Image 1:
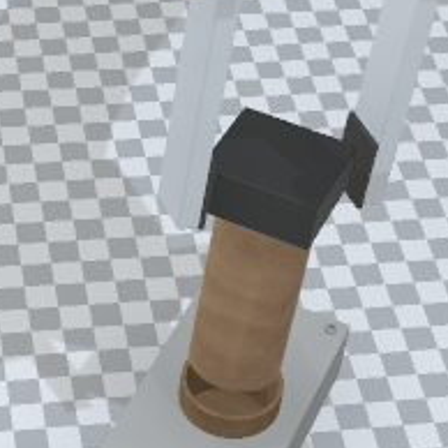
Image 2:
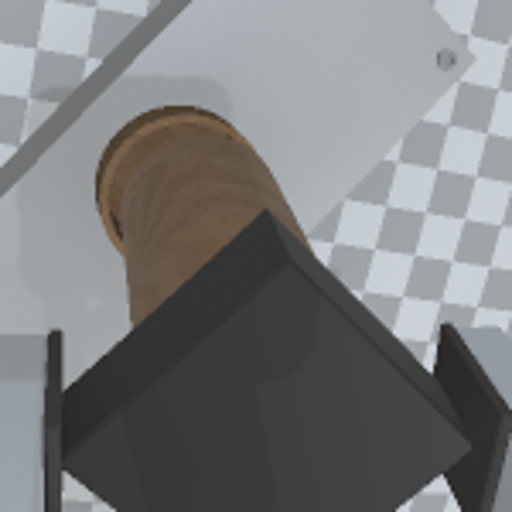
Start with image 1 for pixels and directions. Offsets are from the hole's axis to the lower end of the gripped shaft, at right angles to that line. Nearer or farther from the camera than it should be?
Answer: nearer

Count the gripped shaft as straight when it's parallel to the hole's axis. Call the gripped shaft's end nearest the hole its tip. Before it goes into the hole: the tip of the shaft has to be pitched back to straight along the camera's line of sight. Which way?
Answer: Away from the lens

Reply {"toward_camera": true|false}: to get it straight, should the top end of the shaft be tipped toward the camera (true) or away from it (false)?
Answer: {"toward_camera": true}

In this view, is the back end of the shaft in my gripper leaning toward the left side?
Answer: No

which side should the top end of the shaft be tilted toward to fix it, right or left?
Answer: left

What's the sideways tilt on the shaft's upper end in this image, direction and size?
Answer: Right, 2°
